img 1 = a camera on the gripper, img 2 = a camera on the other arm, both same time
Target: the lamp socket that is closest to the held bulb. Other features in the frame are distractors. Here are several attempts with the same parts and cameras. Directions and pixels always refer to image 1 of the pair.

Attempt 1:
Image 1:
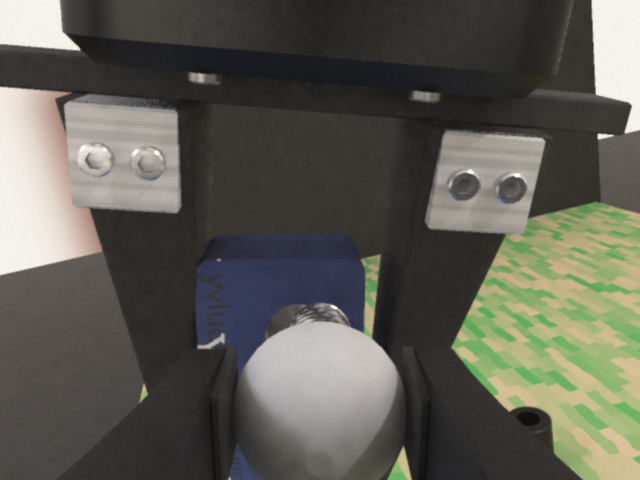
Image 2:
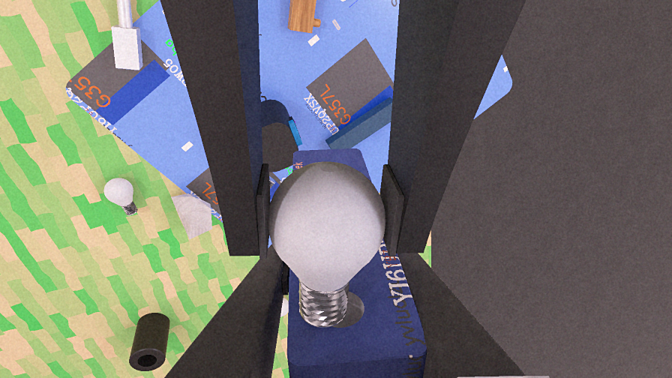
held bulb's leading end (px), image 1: [319, 329]
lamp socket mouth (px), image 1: [297, 334]

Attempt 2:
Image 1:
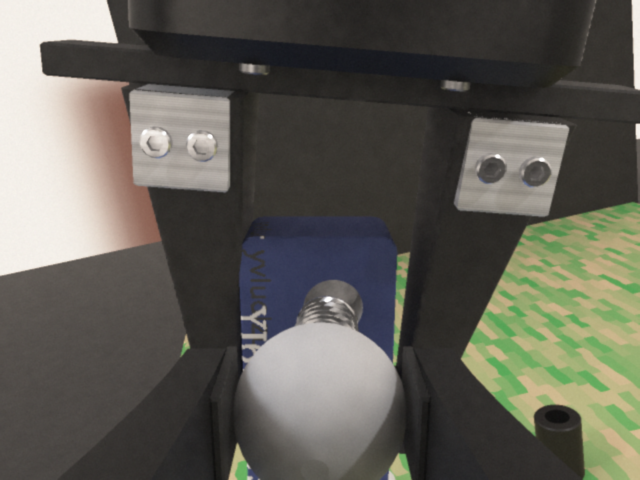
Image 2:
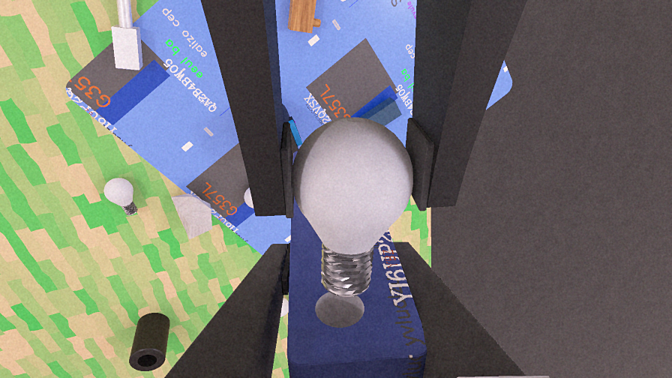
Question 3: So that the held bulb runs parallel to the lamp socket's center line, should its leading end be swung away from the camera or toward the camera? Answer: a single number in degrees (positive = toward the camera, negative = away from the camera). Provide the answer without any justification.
-3.6
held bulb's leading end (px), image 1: [327, 322]
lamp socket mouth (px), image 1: [333, 307]

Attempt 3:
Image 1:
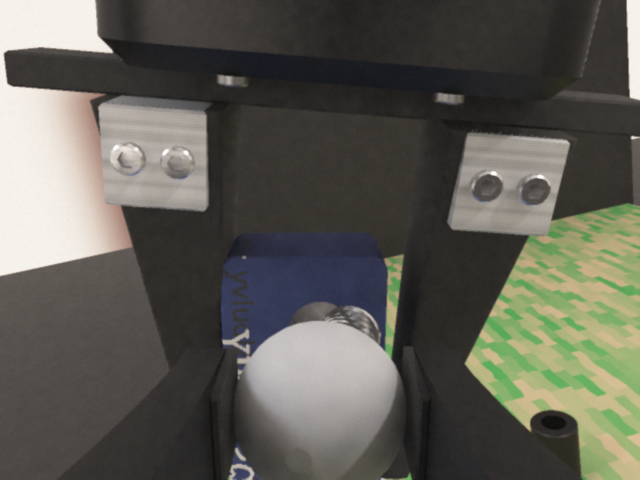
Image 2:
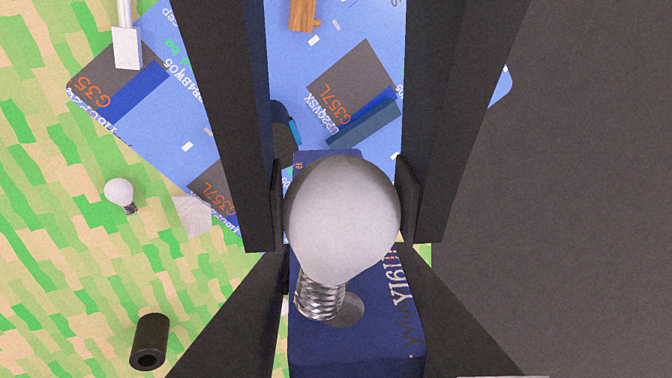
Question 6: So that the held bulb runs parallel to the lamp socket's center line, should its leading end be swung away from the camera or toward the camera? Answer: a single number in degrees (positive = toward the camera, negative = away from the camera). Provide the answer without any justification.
2.2
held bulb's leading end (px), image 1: [350, 333]
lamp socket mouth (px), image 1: [320, 331]
